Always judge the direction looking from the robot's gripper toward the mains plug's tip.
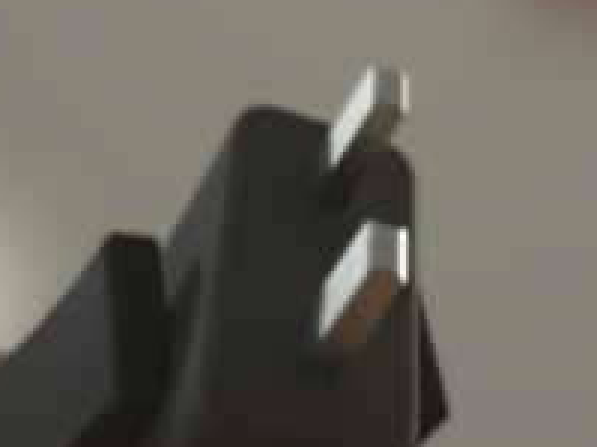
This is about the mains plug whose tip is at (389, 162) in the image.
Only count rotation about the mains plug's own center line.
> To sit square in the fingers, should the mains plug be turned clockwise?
Yes
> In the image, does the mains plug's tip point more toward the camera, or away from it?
Toward
